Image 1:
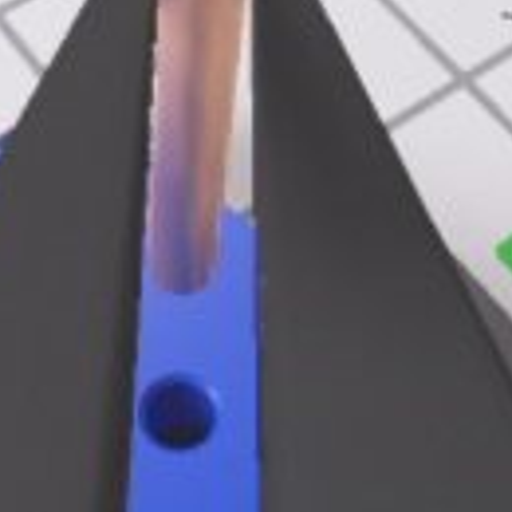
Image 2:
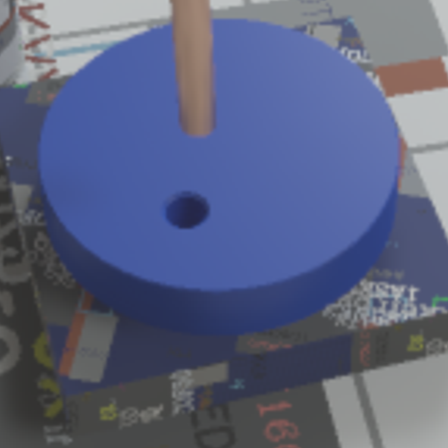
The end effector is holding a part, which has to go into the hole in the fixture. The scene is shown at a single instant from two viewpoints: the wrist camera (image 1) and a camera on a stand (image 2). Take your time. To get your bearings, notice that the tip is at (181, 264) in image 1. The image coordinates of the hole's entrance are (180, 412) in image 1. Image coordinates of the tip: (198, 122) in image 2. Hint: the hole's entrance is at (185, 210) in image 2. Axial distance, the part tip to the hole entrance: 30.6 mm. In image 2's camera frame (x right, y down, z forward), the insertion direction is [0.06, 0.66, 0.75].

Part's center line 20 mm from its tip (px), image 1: (188, 168)
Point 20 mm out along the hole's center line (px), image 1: (181, 339)
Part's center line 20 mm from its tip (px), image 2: (193, 58)
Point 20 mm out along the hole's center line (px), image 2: (182, 150)
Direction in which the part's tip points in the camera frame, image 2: [0.08, 0.64, 0.77]
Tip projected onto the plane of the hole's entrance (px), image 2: (202, 215)
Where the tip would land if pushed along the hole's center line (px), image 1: (180, 383)

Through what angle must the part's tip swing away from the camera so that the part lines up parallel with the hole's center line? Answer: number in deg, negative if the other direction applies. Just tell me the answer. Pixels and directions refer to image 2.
-2

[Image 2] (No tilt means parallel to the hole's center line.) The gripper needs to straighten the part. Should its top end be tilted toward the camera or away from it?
away

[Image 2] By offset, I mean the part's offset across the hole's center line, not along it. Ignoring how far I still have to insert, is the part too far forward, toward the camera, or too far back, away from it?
It's too far forward.

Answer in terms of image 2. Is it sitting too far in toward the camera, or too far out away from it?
Too far in toward the camera
